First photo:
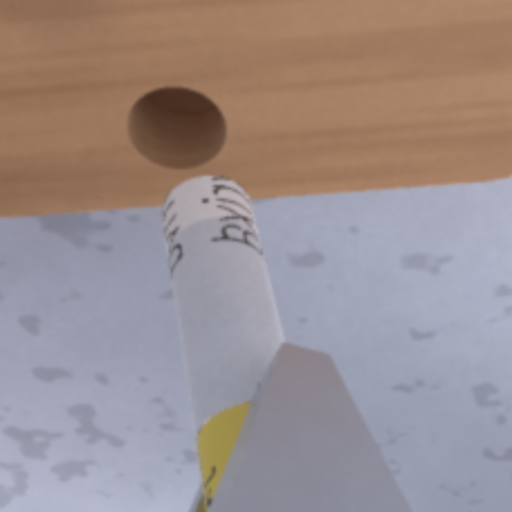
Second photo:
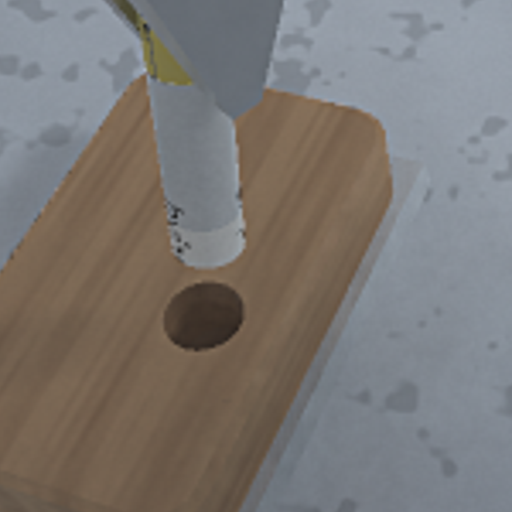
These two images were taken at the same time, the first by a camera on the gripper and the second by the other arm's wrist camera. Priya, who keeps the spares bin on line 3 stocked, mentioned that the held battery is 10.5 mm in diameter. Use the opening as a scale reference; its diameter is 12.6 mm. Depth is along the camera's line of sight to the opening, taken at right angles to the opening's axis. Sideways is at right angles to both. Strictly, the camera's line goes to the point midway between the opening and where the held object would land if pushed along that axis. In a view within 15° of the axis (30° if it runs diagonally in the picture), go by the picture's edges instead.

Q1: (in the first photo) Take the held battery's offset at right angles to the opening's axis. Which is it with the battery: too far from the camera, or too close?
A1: Too far from the camera, 0.9 mm.
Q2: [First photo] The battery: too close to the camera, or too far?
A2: Too far
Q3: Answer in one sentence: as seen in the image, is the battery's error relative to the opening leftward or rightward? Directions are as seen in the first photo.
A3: Its error is rightward.
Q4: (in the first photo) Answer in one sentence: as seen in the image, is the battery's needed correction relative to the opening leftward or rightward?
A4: Its needed correction is leftward.
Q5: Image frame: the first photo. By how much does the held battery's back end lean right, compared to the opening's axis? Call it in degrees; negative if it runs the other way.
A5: +11
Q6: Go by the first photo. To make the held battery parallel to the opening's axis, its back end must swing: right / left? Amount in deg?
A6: Left, 11°
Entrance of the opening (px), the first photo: (177, 129)
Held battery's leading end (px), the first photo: (205, 208)
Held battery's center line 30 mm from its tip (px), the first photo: (246, 411)
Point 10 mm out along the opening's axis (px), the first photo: (170, 178)
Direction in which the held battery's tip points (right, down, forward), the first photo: [-0.17, -0.70, 0.69]
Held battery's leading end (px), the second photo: (208, 244)
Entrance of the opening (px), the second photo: (203, 315)
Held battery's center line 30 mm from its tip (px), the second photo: (188, 78)
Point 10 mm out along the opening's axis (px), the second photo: (189, 277)
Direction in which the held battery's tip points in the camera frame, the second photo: [-0.04, 0.72, 0.69]
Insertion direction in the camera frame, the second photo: [0.06, 0.61, 0.79]
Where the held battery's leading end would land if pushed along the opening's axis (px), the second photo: (227, 297)
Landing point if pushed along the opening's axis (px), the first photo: (211, 139)
